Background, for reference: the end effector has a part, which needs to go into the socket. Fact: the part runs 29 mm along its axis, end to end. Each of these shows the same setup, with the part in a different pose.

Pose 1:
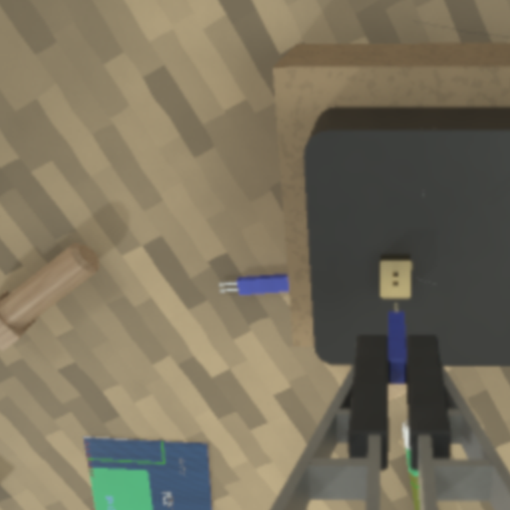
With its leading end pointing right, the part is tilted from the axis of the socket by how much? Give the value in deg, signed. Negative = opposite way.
0
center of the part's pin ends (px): [396, 308]
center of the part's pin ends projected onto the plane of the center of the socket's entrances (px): [395, 290]
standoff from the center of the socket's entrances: 10.3 mm

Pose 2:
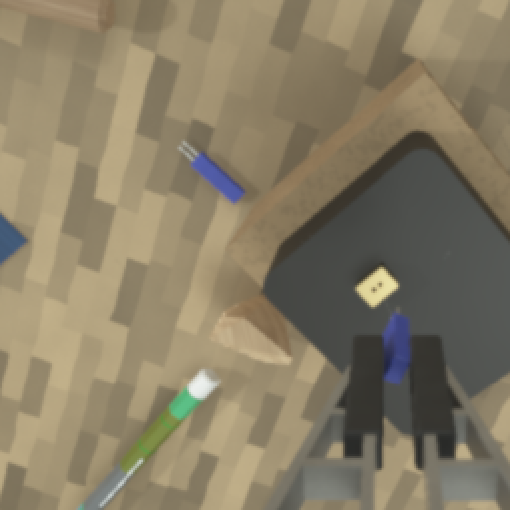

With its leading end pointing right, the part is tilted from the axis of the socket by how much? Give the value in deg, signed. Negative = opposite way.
0
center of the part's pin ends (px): [395, 312]
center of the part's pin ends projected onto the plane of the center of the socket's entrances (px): [394, 270]
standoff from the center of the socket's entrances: 29.1 mm

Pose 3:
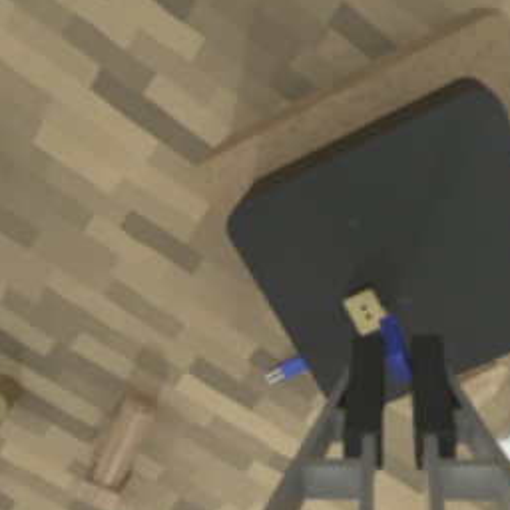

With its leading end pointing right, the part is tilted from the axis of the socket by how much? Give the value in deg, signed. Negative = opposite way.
-5
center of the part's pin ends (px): [386, 315]
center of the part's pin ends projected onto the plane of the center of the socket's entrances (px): [386, 311]
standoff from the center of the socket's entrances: 2.2 mm

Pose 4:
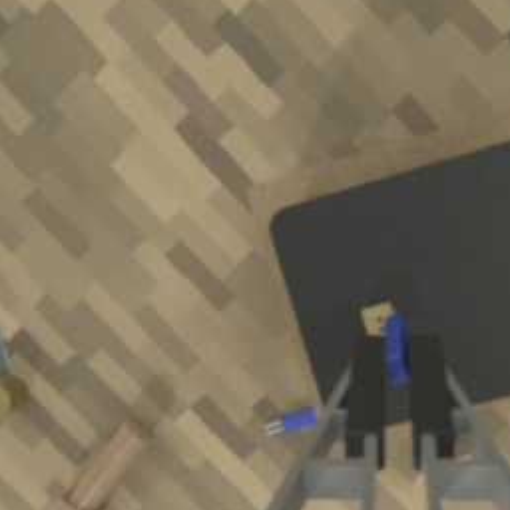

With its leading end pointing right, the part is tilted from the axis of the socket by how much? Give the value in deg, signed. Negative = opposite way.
-4
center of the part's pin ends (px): [396, 312]
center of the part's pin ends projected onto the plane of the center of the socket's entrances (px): [398, 305]

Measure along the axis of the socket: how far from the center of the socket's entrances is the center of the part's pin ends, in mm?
Unclear from nearly end-on: roughly 5 to 24 mm. A look from the side would help.

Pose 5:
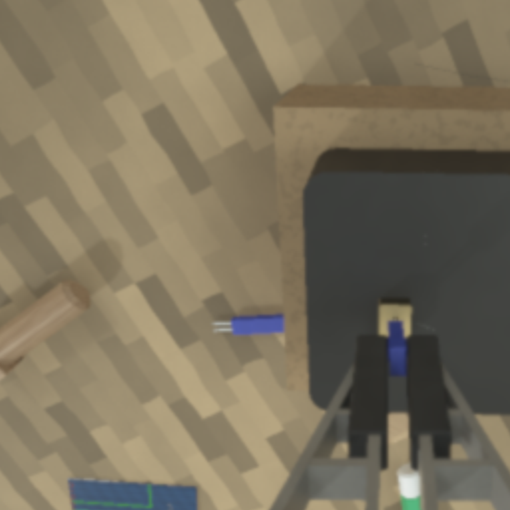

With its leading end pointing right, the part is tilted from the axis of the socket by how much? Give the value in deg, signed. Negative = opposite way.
-1
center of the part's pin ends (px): [395, 324]
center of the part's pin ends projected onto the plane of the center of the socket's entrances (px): [395, 323]
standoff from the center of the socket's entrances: 0.4 mm
